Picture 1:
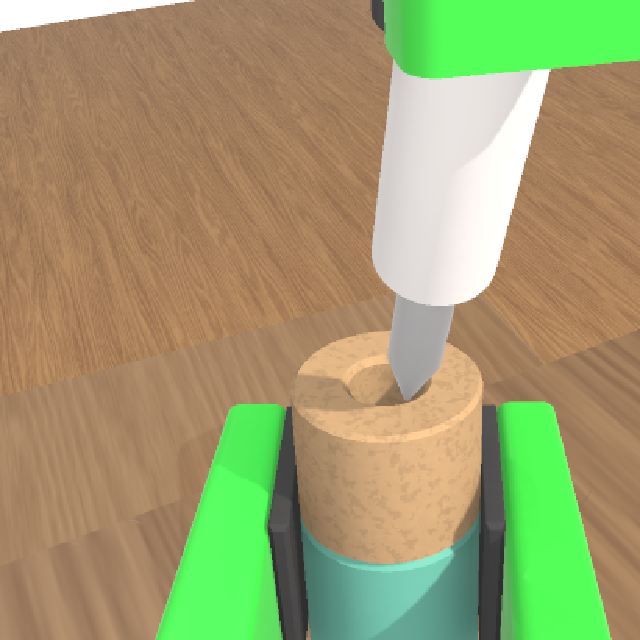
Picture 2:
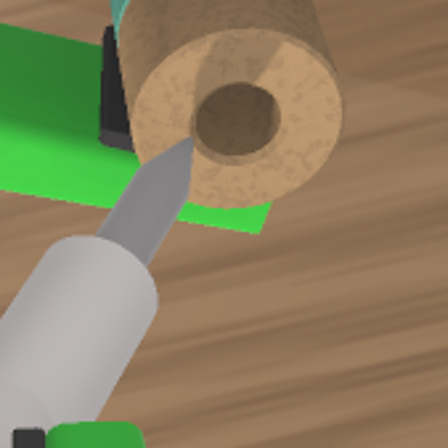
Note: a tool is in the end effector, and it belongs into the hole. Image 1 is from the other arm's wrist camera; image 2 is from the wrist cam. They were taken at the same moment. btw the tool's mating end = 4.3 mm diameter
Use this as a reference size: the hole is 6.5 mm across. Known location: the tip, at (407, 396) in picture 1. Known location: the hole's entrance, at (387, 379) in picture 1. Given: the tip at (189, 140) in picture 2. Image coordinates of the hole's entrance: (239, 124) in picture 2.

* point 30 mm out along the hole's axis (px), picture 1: (376, 33)
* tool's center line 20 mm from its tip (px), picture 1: (435, 247)
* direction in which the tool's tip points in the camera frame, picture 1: [-0.13, 0.60, 0.79]
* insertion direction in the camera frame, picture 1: [0.00, 0.88, 0.48]
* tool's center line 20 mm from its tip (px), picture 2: (94, 293)
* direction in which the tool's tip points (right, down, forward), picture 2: [0.39, -0.55, 0.74]
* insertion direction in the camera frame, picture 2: [-0.04, -0.58, 0.81]
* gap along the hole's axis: 0.7 mm
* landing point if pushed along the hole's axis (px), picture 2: (188, 135)
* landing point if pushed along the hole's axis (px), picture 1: (407, 403)
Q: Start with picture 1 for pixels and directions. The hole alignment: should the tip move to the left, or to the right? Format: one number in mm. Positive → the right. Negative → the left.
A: -1.6
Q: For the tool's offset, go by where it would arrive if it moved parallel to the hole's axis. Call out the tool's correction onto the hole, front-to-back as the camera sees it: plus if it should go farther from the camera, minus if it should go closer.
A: +3.5 mm
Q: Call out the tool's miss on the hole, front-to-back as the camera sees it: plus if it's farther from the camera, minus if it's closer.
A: -3.5 mm
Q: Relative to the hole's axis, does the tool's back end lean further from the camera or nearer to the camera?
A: nearer
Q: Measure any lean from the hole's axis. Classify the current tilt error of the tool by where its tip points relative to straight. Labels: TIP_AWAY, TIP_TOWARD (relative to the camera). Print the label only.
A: TIP_AWAY
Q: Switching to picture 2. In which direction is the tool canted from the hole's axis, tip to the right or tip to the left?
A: right
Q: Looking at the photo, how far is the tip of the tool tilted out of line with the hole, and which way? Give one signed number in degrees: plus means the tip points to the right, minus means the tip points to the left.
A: 25°
